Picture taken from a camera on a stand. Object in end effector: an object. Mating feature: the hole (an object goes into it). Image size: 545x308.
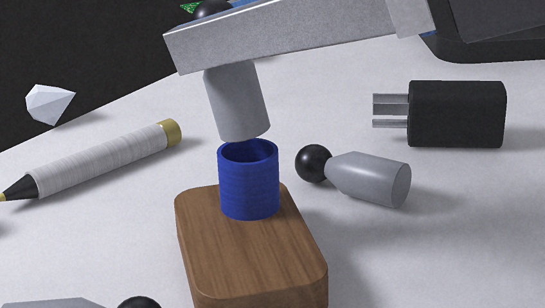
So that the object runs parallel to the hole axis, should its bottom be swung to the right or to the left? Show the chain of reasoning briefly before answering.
Bottom at (245, 132)
50 mm back along its center line: (211, 11)
If it were straight, that would be at (239, 10)
The difference has a component of 27.5 px to the left
At about 2.67 px/mm, that's 27.5 / 2.67 = 10.3 mm
Its top leans asin(10.3 / 50) = 12° that way, so its bottom points to the right
Final answer: left
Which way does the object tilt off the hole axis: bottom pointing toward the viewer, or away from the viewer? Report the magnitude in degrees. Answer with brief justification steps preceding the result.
If it were straight, the object would be seen about 65° from end-on
It's seen about 72° from end-on
Its top leans 72 - 65 = 7° away from the viewer, so its bottom points toward the viewer
Final answer: toward, 7°
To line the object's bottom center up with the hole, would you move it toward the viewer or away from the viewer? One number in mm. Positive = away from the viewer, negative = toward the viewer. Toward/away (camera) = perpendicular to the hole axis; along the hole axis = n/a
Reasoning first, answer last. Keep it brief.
Bottom at (245, 132), hole at (247, 150)
Gap along the axis ≈ 7.2 mm
Pushed straight in, it lands at (246, 148)
Its miss has a component of 2.0 px away from the viewer
Scale that way ≈ 1.09 px/mm
Offset = 2.0 / 1.09 = 1.8 mm
Final answer: -1.8
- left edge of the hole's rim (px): (220, 152)
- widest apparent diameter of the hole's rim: 53 px
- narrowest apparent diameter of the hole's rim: 23 px
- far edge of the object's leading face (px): (245, 124)
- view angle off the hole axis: 64°
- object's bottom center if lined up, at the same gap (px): (246, 134)
